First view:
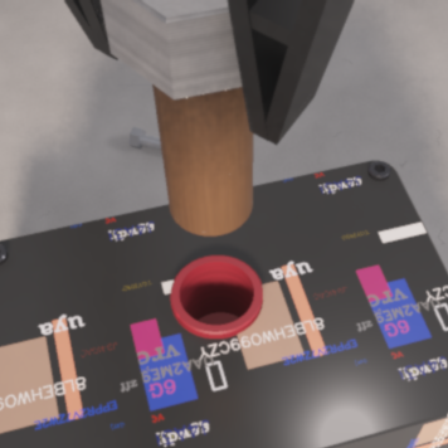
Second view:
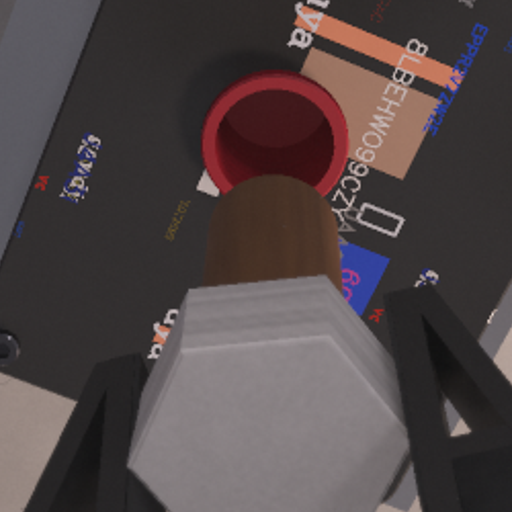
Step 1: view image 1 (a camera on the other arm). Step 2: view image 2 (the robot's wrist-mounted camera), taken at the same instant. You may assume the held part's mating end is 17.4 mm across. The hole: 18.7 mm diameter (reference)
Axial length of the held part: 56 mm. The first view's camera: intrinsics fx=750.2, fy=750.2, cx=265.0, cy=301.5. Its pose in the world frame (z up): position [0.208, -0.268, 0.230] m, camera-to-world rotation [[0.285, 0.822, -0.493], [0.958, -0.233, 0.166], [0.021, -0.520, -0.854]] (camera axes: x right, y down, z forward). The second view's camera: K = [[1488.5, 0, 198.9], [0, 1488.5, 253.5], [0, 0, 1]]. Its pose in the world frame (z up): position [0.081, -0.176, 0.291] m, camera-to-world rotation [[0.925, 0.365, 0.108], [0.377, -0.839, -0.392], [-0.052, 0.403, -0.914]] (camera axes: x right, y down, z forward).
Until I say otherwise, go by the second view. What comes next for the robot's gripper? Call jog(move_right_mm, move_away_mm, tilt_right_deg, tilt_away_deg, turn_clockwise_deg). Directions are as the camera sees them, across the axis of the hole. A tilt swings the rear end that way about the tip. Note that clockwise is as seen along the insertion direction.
jog(0.0, 0.0, 0, 0, 0)
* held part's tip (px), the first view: (211, 202)
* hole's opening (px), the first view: (216, 292)
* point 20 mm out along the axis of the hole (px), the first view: (213, 245)
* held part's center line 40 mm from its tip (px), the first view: (201, 46)
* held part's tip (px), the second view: (272, 235)
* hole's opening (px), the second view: (274, 146)
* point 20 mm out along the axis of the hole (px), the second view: (273, 193)
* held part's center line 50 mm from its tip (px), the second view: (270, 424)
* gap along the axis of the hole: 35 mm
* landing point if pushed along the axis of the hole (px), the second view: (274, 146)
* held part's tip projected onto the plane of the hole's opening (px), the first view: (216, 292)
